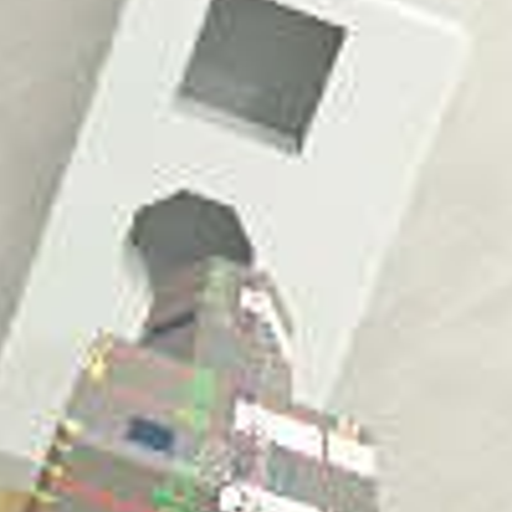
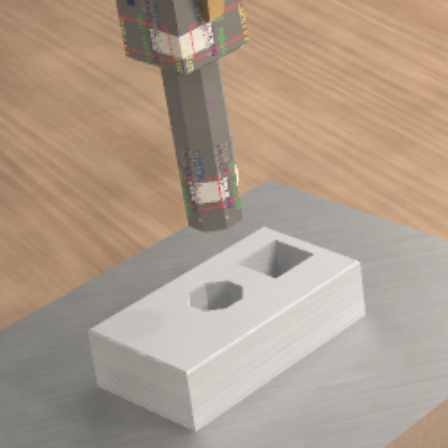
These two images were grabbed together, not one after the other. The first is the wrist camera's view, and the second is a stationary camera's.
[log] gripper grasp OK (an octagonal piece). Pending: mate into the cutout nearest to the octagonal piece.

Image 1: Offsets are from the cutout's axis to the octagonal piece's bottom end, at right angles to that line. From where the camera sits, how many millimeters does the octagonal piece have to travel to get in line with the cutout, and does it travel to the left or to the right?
6 mm, to the left
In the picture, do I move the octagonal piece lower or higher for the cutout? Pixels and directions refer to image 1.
Move it higher in the picture.
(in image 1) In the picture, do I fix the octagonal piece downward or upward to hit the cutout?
Fix it upward in the picture.
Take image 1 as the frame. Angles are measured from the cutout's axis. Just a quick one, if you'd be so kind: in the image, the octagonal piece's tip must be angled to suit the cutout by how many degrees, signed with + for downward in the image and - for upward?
+2°
